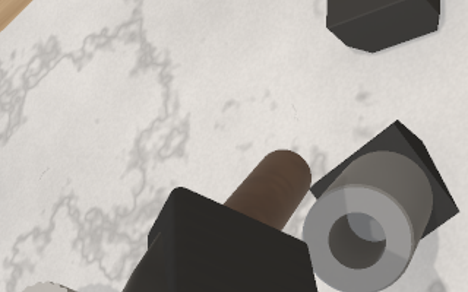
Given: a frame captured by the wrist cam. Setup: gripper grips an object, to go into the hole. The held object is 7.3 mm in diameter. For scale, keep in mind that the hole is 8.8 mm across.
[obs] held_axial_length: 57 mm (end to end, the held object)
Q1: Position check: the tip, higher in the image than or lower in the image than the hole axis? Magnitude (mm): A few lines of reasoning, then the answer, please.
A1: Tip at [284, 176], hole at [357, 241]
Gap along the axis ≈ 19.6 mm
Pushed straight in, it lands at [313, 151]
Its miss has a component of 87.7 px up in the image
Scale that way ≈ 6.65 px/mm
Offset = 87.7 / 6.65 = 13.2 mm
Final answer: 13.2 mm higher
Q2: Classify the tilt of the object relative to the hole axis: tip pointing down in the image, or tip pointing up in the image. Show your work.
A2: Tip at [284, 176]
10 mm back along its center line: [267, 199]
If it were straight, that would be at [266, 192]
The difference has a component of 6.5 px down in the image
At about 8.04 px/mm, that's 6.5 / 8.04 = 0.8 mm
Its back end leans asin(0.8 / 10) = 5° that way, so its tip points up in the image
Final answer: Up
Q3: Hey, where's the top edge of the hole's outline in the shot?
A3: [357, 212]
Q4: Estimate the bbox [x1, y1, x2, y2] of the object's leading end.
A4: [257, 149, 311, 203]
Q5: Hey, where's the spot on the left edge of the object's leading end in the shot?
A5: [257, 175]
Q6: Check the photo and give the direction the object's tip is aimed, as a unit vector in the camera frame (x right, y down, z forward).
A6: [0.21, -0.42, 0.88]
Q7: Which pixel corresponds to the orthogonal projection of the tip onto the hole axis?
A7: [333, 276]
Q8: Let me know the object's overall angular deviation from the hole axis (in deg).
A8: 5
